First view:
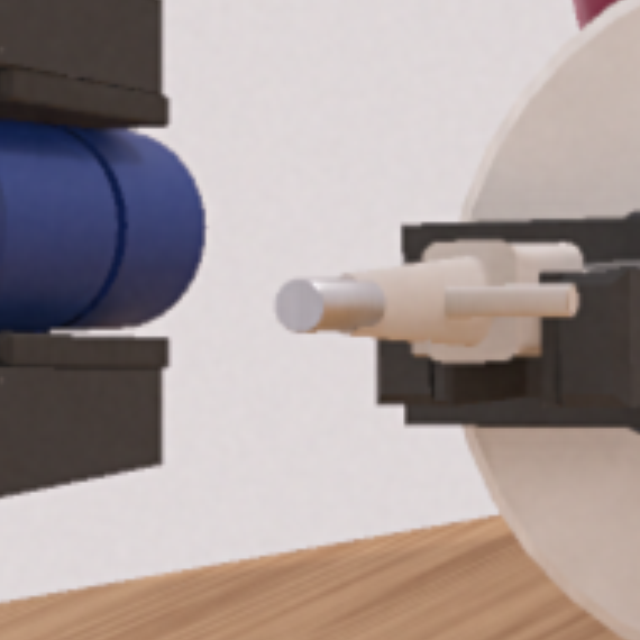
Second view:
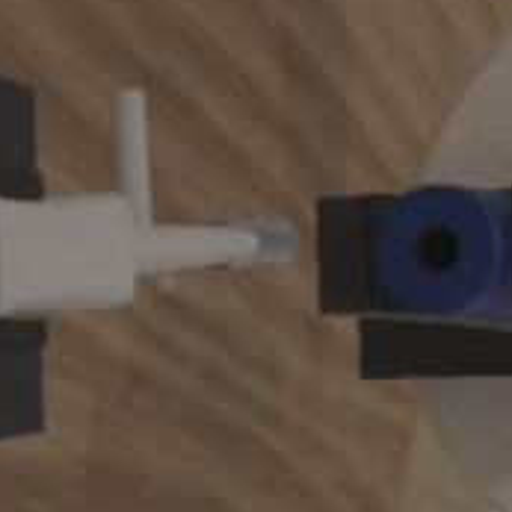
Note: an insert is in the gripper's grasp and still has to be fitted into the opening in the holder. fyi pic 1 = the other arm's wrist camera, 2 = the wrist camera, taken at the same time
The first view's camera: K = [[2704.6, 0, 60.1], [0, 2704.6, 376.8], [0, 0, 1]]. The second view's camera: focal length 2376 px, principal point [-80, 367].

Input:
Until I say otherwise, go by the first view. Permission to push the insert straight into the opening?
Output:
Not yet. Tilt the insert's rear end 3° toward the camera, pivoting on its tip. Move the insert 4.9 mm up in the image. Then slide it straight in.
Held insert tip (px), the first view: [298, 305]
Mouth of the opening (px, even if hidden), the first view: [120, 230]
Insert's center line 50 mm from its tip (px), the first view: [519, 300]
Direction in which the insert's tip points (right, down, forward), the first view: [-0.45, 0.03, -0.89]
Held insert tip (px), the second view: [277, 242]
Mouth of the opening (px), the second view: [435, 249]
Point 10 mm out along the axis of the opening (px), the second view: [397, 244]
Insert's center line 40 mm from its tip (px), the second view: [47, 253]
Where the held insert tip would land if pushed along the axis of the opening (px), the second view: [383, 252]
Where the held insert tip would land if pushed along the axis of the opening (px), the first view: [120, 311]

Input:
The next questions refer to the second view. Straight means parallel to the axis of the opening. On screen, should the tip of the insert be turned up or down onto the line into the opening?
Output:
down

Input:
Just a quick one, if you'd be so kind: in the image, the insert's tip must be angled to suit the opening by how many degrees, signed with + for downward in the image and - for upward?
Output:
+3°
